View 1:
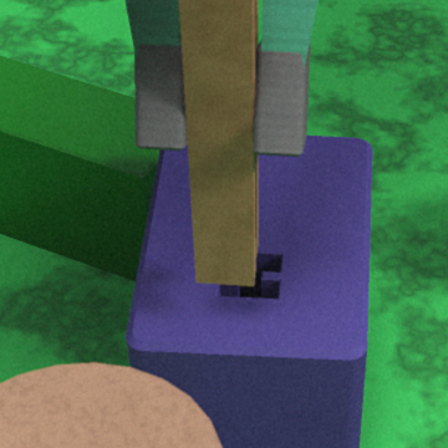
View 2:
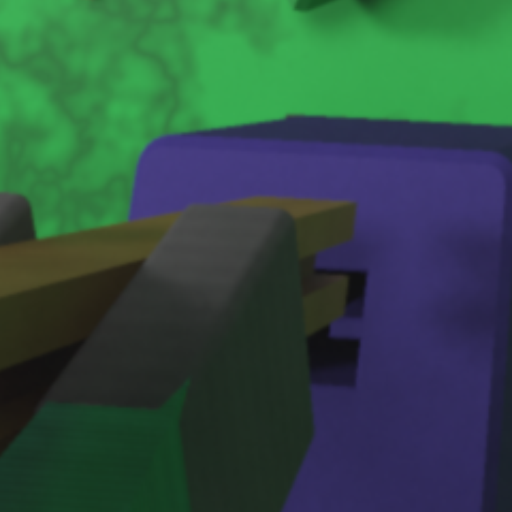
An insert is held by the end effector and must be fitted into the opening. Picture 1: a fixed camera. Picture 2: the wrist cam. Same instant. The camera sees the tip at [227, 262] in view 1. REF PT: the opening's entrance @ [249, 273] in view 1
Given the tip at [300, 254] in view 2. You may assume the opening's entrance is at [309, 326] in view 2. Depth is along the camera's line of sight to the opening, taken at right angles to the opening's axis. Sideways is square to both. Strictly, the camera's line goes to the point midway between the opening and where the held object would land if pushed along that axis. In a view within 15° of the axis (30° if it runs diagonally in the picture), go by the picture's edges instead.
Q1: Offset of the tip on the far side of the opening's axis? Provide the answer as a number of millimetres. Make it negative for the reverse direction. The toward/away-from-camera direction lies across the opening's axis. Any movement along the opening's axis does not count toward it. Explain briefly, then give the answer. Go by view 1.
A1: View 1: tip at [227, 262], opening at [249, 273]
View 2: tip at [300, 254], opening at [309, 326]
Let g be the gap along the axis, d the offset away from view 1's camera, and s the offset to the right in view 1
s ≈ -3.9 mm
In view 1 it looks 2.1 mm out along the axis: 0.66 g + 0.75 d + 0.01 s = 2.1
In view 2 it looks -5.9 mm across the axis (down is positive): 0.87 d - 0.49 s = -5.9
Solving: g = 13.4 mm, d = -9.0 mm
So: -9.0
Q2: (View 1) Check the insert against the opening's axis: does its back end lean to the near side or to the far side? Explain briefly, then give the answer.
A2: If it were straight, the insert would be seen about 42° from end-on
It's seen about 40° from end-on
Its back end leans 42 - 40 = 2° to the near side, so its tip points to the far side
So: Near side
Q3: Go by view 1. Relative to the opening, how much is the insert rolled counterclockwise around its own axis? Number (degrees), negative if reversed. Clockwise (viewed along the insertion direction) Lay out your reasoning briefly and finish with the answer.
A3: Across its tip, its midline runs from [198, 260] to [256, 264]
Matched to the opening, that would run from [198, 260] to [256, 264]
So it's rolled about 0°
So: 0
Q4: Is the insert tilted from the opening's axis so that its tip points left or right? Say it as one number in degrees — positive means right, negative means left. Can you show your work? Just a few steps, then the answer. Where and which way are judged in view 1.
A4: Tip at [227, 262]
50 mm back along its center line: [220, 35]
If it were straight, that would be at [216, 25]
The difference has a component of 4.4 px right
At about 7.15 px/mm, that's 4.4 / 7.15 = 0.6 mm
Its back end leans asin(0.6 / 50) = 1° that way, so its tip points left
So: -1
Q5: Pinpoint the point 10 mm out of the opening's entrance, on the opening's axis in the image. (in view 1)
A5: [248, 236]
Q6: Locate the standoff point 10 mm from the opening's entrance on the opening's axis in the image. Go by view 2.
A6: [271, 352]
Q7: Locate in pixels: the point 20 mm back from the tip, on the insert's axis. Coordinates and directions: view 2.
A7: [197, 291]
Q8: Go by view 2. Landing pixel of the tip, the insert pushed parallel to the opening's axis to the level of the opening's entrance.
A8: [346, 231]
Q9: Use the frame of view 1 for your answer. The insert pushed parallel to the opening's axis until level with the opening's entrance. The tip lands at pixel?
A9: [229, 312]
